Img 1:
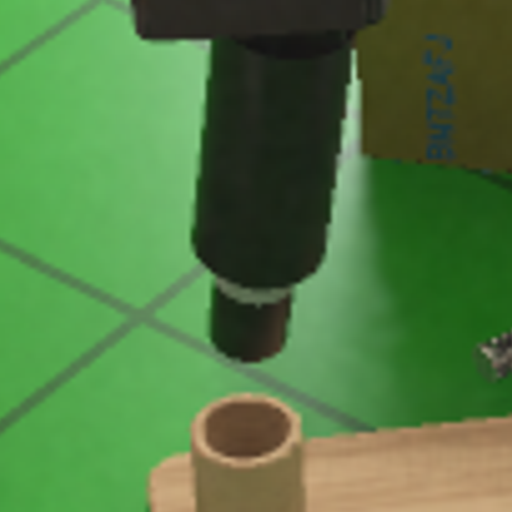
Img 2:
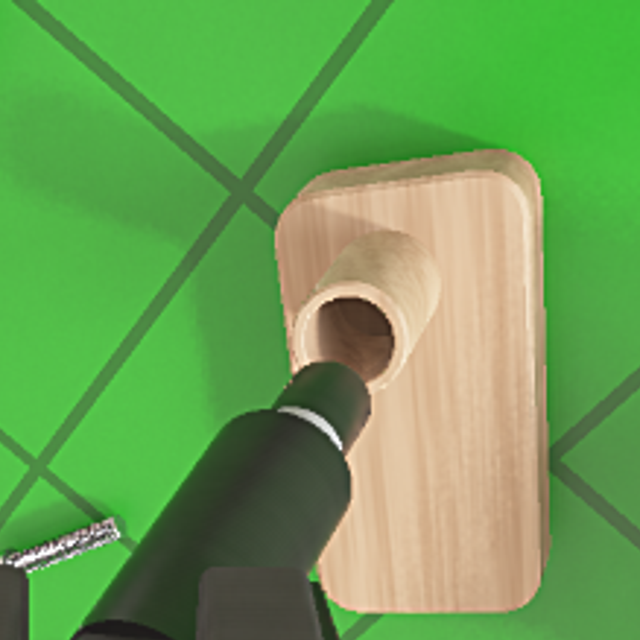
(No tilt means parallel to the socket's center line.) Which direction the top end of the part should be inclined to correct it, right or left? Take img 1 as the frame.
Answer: It should be inclined to the left.

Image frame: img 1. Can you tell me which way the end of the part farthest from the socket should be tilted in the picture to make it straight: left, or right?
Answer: Left

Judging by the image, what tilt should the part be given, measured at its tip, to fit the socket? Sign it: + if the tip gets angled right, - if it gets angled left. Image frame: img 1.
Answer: 7.4°

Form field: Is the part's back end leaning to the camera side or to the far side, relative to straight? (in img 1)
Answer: The back end leans 5.3° to the camera side.

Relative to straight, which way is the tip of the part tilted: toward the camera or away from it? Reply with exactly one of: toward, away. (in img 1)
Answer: away

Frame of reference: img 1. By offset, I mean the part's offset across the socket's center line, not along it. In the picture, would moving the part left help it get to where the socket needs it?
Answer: Yes

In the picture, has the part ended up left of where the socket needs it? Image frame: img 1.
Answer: No

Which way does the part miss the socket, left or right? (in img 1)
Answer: right

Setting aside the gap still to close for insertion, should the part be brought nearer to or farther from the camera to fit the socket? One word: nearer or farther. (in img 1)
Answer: nearer

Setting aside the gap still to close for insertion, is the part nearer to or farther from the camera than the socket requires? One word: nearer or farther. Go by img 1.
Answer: farther

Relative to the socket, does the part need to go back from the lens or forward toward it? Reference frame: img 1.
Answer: Forward toward the lens, 2 mm.
